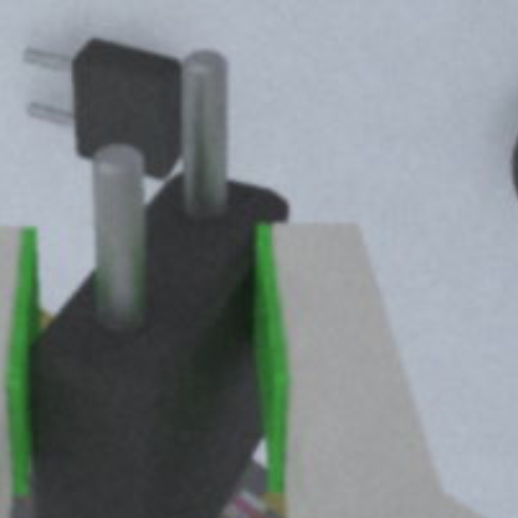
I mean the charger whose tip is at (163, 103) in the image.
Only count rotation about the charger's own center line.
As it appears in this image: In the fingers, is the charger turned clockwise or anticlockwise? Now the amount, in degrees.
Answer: clockwise, 25.1°
